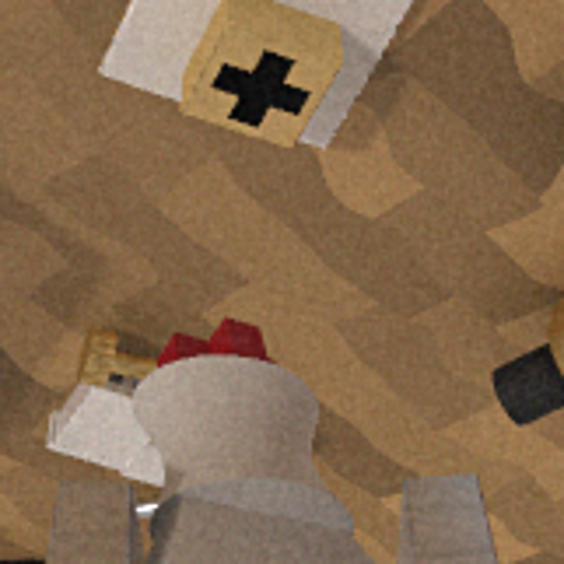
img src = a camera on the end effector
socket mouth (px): [261, 89]
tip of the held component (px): [215, 357]
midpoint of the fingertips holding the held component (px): [270, 547]
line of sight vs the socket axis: 38 deg
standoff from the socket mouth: 44.2 mm
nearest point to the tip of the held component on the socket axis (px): [266, 349]
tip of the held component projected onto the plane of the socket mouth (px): [220, 96]
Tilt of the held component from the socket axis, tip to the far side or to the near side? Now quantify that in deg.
5 deg to the far side
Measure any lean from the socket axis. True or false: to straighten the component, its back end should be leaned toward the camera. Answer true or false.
false
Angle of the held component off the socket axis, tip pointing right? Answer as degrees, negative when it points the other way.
-9
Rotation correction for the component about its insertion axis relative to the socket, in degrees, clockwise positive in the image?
-6
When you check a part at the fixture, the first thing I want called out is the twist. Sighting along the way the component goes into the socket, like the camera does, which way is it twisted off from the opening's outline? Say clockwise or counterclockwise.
clockwise
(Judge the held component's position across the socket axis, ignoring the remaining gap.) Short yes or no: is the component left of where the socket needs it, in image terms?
Yes
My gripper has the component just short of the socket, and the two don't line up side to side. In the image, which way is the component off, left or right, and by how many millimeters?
Left, 5.2 mm
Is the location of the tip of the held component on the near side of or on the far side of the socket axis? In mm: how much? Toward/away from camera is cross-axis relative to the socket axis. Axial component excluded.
1.3 mm to the far side
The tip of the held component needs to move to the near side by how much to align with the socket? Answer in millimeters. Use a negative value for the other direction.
1.3
